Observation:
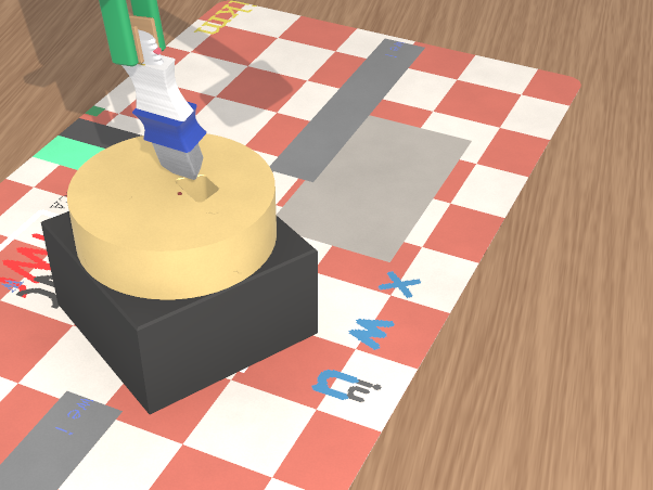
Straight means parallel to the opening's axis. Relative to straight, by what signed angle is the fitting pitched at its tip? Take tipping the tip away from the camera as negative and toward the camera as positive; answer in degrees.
-7°
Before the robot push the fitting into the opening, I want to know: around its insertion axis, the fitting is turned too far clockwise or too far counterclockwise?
Too far counterclockwise
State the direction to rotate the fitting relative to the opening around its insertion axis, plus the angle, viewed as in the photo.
clockwise, 21°
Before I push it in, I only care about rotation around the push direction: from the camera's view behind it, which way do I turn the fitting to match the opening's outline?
Clockwise
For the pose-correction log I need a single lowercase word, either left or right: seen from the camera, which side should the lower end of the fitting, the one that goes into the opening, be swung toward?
left
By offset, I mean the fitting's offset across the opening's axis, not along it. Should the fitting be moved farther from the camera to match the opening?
No
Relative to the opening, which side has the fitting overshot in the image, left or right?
Left
